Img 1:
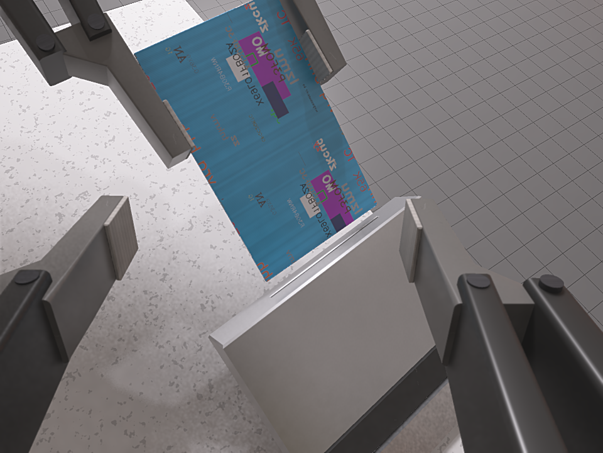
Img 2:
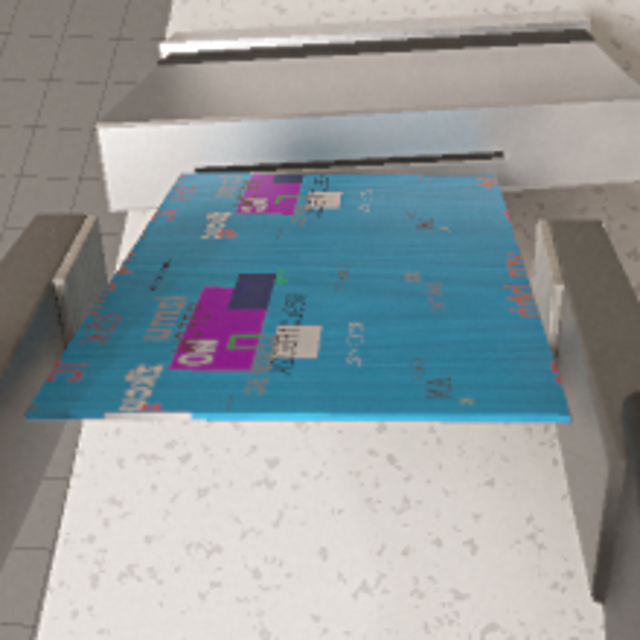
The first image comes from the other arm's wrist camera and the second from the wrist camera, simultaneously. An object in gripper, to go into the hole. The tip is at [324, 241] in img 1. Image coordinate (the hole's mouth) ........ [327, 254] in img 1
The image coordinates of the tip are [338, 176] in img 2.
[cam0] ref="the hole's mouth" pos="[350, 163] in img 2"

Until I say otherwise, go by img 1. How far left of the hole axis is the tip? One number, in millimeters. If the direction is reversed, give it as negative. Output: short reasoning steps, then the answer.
Tip at [324, 241], hole at [327, 254]
Gap along the axis ≈ 4.5 mm
Pushed straight in, it lands at [329, 251]
Its miss has a component of 3.3 px right
Scale that way ≈ 2.66 px/mm
Offset = 3.3 / 2.66 = 1.2 mm
So: -1.2
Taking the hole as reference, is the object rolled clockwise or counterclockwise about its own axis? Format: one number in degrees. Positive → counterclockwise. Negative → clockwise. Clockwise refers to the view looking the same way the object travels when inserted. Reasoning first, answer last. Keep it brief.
Across its tip, its midline runs from [269, 279] to [374, 206]
Matched to the hole, that would run from [271, 280] to [372, 206]
So it's rolled about 4° clockwise
So: -4
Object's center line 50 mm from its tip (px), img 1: [260, 120]
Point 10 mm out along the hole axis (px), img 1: [315, 231]
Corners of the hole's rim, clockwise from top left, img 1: [272, 294], [374, 217], [376, 217], [273, 295]
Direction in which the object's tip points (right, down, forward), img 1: [0.46, 0.85, 0.27]
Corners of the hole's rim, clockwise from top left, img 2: [200, 168], [499, 152], [499, 159], [201, 175]
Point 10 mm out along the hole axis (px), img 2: [347, 179]
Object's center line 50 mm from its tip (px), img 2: [321, 284]
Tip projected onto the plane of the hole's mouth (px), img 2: [339, 169]
